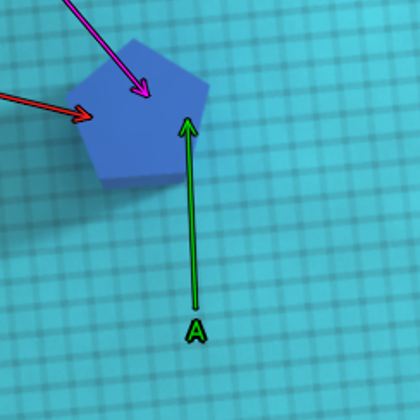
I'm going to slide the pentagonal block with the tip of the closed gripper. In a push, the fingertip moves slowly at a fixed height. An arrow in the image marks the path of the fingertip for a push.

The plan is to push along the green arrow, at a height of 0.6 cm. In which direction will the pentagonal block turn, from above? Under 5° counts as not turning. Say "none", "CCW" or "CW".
CCW
